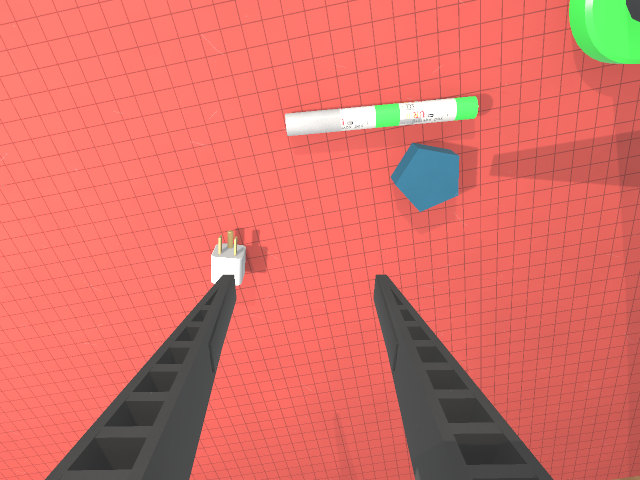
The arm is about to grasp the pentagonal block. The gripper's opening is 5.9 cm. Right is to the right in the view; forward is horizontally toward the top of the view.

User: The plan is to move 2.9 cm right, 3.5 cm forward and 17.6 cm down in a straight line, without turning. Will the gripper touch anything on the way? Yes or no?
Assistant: Yes
